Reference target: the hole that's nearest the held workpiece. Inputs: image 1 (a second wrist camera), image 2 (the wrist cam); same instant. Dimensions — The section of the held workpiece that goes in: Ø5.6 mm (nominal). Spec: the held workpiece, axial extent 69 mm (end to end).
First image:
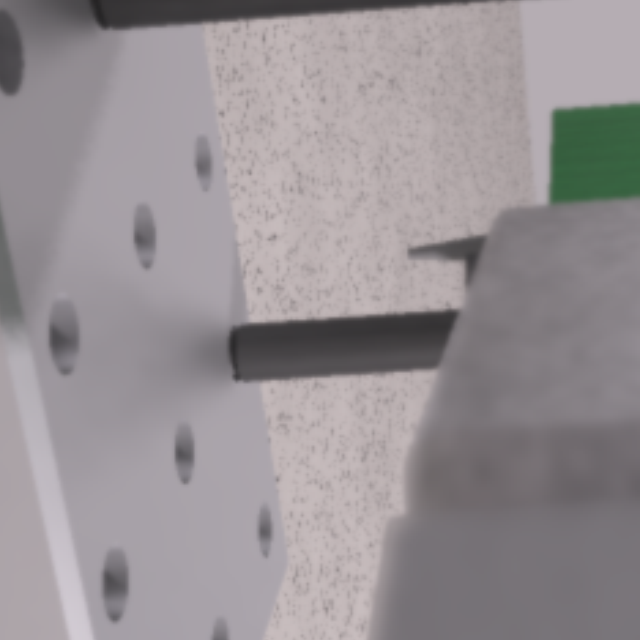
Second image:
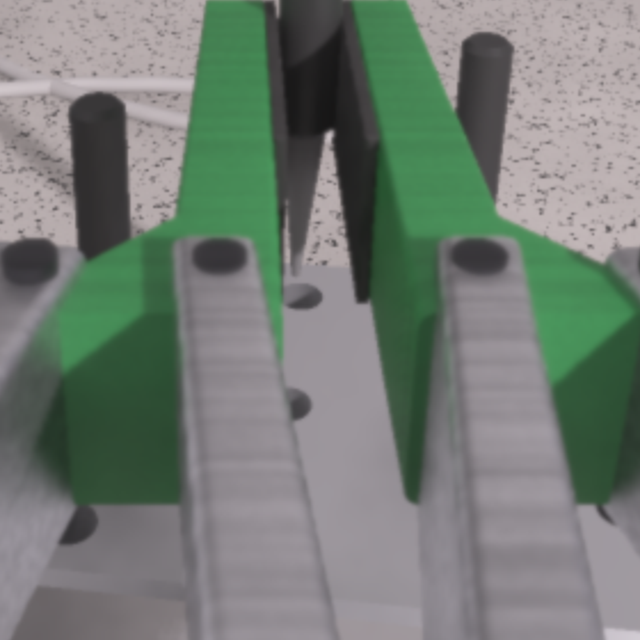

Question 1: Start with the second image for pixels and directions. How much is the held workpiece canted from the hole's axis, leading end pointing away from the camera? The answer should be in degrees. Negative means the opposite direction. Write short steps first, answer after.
Leading end at (295, 274)
30 mm back along its center line: (307, 61)
If it were straight, that would be at (301, 68)
The difference has a component of 7.8 px away from the camera
At about 3.68 px/mm, that's 7.8 / 3.68 = 2.1 mm
Its rear end leans asin(2.1 / 30) = 4° that way, so its leading end points toward the camera
Final answer: -4

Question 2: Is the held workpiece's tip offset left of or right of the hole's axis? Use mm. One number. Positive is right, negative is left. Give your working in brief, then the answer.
Leading end at (295, 274), hole at (286, 404)
Gap along the axis ≈ 29.1 mm
Pushed straight in, it lands at (290, 444)
Its miss has a component of 5.1 px right
Scale that way ≈ 6.96 px/mm
Offset = 5.1 / 6.96 = 0.7 mm
Final answer: +0.7

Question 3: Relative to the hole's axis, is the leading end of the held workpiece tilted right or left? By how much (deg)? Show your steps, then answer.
Leading end at (295, 274)
30 mm back along its center line: (307, 61)
If it were straight, that would be at (301, 68)
The difference has a component of 5.8 px right
At about 8.33 px/mm, that's 5.8 / 8.33 = 0.7 mm
Its rear end leans asin(0.7 / 30) = 1° that way, so its leading end points left
Final answer: left, 1°

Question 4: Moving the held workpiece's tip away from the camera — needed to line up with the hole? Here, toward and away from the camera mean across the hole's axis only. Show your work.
The second image: leading end at (295, 274), hole at (286, 404)
The first image: leading end at (407, 254), hole at (145, 234)
Let g be the gap along the axis, d the offset away from the second image's camera, and s the offset to the right in the second image
s ≈ 0.7 mm
In the second image it looks 16.3 mm out along the axis: 0.75 g + 0.66 d = 16.3
In the first image it looks 25.4 mm out along the axis: 0.95 g + 0.28 d + 0.12 s = 25.4
Solving: g = 29.1 mm, d = -8.4 mm
Final answer: yes
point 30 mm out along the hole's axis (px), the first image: (423, 214)
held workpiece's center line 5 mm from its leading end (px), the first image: (456, 250)
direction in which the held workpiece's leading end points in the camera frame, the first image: [-1.00, 0.08, -0.04]
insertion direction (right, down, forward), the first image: [-1.00, 0.07, 0.04]
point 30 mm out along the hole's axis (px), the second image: (291, 233)
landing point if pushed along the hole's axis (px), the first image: (124, 274)

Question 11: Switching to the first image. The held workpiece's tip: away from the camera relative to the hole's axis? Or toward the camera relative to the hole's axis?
toward

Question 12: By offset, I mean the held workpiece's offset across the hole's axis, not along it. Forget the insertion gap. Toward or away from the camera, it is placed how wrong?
Too much toward the camera
